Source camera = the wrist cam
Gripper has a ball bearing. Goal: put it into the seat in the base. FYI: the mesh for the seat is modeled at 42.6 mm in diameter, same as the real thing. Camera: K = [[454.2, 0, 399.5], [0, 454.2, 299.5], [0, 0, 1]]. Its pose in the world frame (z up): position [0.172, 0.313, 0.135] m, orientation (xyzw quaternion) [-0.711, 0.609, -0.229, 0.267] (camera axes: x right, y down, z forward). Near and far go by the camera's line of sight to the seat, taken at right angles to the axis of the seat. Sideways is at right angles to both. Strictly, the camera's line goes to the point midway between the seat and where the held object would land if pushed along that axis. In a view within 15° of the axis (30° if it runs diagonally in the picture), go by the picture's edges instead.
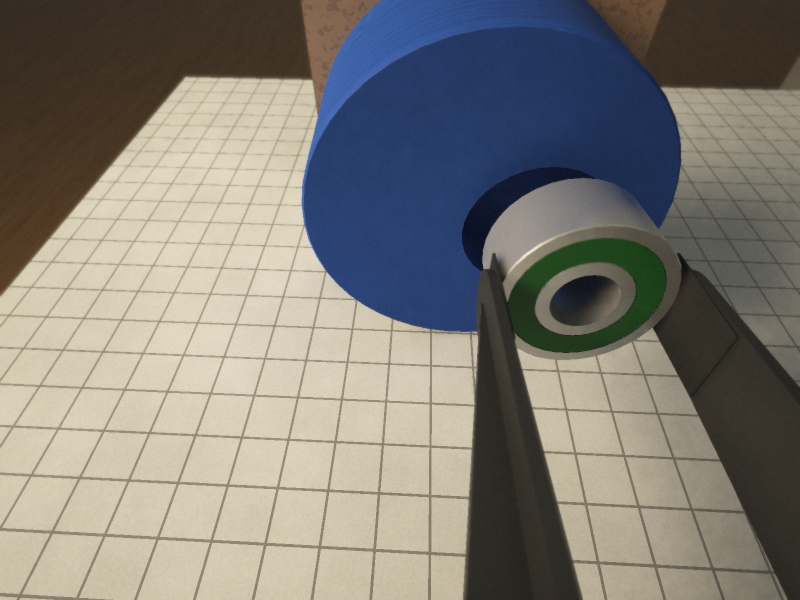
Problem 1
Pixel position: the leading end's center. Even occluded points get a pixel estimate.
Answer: [562, 251]

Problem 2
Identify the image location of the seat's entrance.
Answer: [535, 231]

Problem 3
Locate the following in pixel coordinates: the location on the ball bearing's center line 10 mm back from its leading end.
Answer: [572, 274]

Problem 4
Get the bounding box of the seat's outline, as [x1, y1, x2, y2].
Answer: [461, 167, 613, 281]

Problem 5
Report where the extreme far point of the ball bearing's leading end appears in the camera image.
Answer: [578, 303]

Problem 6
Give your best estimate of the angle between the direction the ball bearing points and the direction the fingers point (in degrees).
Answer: 2

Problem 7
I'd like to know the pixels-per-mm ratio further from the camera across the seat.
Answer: 2.5

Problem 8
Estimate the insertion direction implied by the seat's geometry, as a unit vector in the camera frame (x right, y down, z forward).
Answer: [0.00, -0.75, 0.66]

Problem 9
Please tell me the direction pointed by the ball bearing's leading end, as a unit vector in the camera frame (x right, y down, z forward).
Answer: [0.01, -0.67, 0.74]

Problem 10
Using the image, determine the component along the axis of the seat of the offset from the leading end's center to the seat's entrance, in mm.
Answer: 13

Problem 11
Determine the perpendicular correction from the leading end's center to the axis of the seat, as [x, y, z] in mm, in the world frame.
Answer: [-0.6, 3.6, -4.1]

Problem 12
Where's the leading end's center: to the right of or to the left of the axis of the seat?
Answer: right

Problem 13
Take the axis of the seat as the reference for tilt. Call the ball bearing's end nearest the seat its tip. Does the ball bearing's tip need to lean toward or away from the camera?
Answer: It needs to lean toward the camera.

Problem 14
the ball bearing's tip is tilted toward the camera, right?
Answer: no

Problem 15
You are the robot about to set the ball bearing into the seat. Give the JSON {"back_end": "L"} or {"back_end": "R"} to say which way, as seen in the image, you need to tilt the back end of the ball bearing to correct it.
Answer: {"back_end": "L"}

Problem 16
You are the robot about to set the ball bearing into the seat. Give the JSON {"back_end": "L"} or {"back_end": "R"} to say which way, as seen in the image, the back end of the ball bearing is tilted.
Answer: {"back_end": "R"}

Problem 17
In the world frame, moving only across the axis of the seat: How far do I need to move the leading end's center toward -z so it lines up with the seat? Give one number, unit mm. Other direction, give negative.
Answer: 4

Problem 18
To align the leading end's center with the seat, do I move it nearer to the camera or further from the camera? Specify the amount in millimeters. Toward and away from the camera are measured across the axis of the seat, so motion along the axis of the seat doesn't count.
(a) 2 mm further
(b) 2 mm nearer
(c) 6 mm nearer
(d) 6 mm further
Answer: a

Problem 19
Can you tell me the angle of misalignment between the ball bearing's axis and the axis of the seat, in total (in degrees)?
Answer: 7

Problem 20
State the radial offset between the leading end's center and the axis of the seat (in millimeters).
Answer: 5
